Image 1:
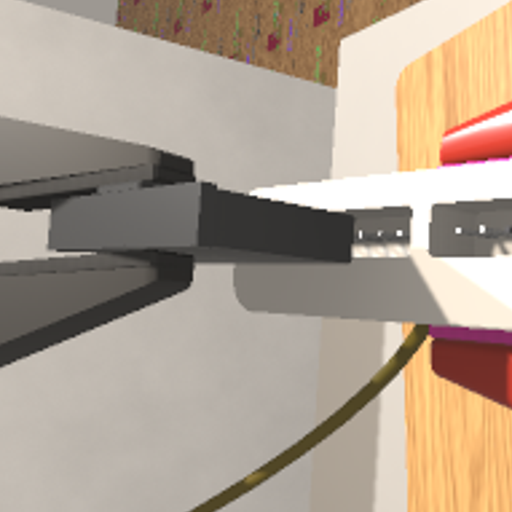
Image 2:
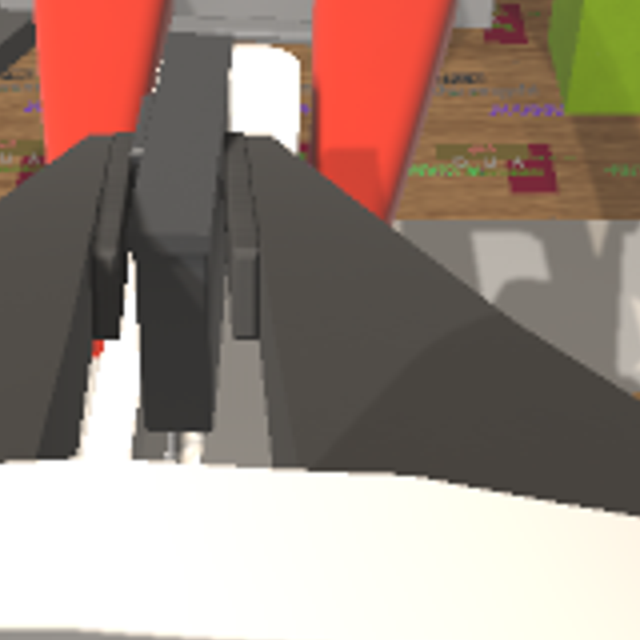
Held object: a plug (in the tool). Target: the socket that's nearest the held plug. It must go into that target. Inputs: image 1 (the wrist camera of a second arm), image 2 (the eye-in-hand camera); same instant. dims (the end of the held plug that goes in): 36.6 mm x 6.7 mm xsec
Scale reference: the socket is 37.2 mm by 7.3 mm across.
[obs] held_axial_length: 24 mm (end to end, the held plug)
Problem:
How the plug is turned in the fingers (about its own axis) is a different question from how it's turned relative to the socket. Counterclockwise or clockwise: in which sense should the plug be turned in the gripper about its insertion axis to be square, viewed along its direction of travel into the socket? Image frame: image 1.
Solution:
Counterclockwise

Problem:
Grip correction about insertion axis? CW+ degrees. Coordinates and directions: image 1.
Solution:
-4°

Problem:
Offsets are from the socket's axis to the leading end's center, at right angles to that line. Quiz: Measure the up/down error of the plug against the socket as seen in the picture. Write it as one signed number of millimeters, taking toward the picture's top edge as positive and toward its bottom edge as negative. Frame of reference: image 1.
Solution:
-2 mm

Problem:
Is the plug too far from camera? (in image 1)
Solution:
Yes

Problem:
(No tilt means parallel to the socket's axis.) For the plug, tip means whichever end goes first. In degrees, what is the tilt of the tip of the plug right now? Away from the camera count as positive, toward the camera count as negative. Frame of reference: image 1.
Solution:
+2°
